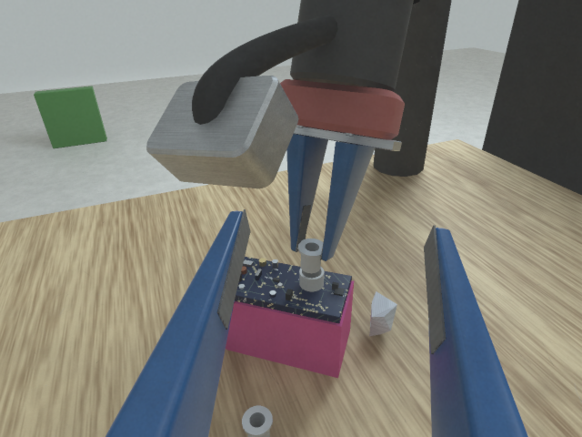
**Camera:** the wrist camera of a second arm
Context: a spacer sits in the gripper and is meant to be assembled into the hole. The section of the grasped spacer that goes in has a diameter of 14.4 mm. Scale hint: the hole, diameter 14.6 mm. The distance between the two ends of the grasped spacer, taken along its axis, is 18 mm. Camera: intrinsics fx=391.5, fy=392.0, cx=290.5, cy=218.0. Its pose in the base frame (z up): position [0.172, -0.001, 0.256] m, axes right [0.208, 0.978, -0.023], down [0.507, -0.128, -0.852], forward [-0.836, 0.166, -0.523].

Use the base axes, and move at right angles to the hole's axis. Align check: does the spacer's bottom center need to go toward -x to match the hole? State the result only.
Yes

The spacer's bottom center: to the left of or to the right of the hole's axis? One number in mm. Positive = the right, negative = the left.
-1.0

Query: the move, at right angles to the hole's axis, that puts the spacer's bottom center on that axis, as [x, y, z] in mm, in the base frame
[-2.7, 1.7, 0.0]

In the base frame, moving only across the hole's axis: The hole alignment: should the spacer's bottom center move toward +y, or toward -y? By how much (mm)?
1.7 mm +y

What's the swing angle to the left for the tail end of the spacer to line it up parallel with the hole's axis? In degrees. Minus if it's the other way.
+4

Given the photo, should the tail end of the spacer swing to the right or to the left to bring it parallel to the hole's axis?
Left

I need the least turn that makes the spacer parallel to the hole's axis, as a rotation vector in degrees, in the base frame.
[3, -3, 0]

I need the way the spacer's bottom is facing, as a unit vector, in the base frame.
[-0.06, -0.05, -1.00]
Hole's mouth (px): (311, 271)
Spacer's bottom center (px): (310, 266)
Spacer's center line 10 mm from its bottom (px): (311, 255)
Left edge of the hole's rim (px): (301, 271)
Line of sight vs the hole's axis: 51°
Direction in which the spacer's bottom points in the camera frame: [-0.04, 0.83, 0.56]
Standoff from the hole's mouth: 6.9 mm
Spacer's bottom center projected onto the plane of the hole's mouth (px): (310, 274)
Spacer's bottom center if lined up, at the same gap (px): (311, 263)
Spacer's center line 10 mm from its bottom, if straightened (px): (310, 255)
